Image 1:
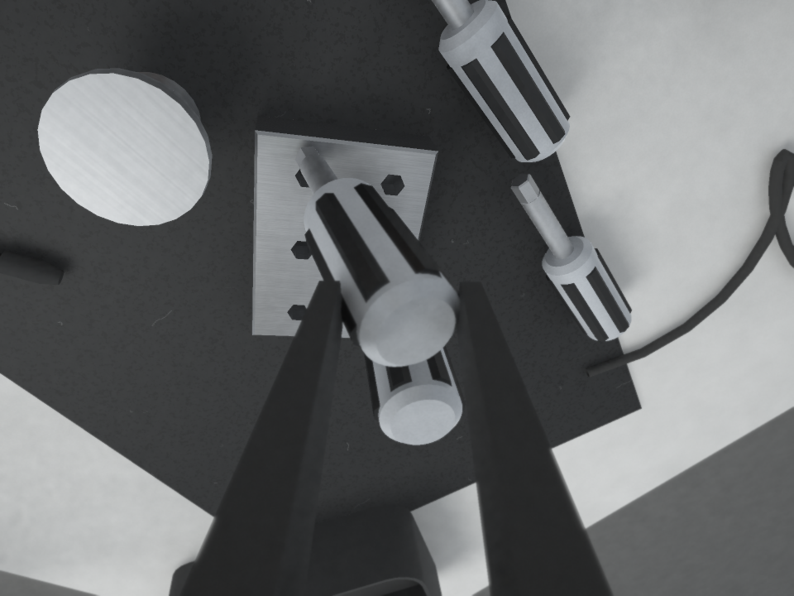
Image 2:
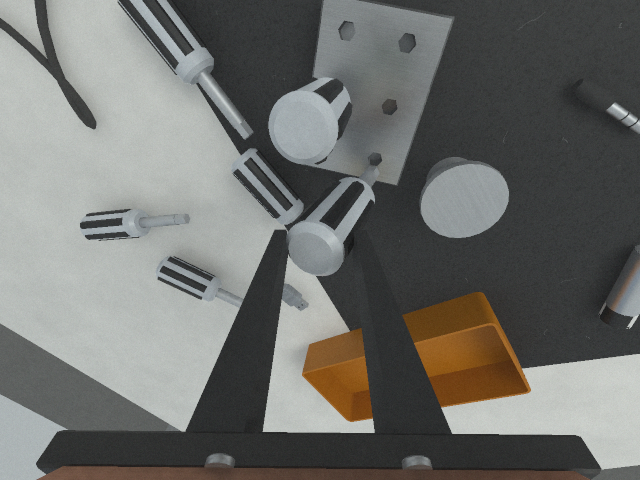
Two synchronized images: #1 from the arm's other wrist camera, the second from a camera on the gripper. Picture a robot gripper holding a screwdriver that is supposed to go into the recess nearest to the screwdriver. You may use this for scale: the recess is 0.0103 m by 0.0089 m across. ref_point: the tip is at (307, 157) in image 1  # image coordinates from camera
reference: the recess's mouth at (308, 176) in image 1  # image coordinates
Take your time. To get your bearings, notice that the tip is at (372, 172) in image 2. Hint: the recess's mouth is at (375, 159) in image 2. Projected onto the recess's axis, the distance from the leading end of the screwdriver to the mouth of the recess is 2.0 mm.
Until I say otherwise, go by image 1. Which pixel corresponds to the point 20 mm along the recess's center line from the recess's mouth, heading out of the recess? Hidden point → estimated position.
(308, 197)
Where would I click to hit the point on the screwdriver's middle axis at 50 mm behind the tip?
(343, 215)
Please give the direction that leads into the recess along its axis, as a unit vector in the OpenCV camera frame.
[-0.16, -0.57, 0.80]
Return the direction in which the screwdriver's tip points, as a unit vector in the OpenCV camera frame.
[-0.36, -0.57, 0.74]
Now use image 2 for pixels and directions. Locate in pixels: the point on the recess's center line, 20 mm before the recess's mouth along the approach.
(374, 168)
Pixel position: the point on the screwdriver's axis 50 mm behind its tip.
(352, 198)
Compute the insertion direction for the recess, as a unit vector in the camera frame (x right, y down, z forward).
[0.17, -0.53, 0.83]
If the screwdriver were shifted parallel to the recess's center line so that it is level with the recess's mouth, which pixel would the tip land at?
(372, 171)
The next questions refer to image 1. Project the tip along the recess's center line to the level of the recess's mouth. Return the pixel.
(307, 155)
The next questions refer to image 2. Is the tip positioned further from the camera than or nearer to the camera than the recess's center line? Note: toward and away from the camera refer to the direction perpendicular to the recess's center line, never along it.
Further
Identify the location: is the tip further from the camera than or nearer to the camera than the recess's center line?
Further
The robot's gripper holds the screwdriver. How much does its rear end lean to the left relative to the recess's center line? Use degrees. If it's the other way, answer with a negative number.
12
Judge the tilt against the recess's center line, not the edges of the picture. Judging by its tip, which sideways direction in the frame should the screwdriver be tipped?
Left
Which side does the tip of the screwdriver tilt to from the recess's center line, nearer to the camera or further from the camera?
Further
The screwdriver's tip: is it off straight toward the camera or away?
Away, by 2°.
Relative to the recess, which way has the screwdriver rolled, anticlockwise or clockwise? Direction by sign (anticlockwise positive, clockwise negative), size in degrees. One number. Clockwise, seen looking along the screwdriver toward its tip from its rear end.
9
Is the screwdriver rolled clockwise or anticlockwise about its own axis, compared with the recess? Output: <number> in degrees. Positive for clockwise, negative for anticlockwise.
-9
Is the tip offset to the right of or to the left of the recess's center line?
Left
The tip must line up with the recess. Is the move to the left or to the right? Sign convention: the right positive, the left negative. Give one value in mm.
1.1
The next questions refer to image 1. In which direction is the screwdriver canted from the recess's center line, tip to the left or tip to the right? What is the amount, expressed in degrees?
Left, 12 degrees
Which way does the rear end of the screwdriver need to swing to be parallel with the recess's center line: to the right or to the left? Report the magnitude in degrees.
Left, 12 degrees
